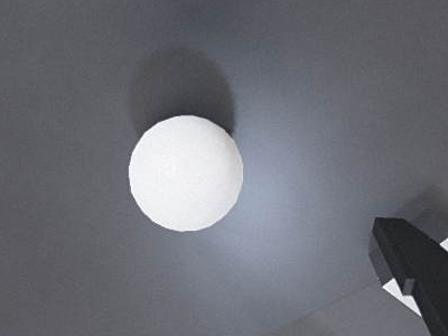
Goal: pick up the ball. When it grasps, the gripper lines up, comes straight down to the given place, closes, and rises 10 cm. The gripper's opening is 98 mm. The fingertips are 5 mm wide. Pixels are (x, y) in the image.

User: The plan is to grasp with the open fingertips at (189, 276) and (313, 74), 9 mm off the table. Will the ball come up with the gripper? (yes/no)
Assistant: no
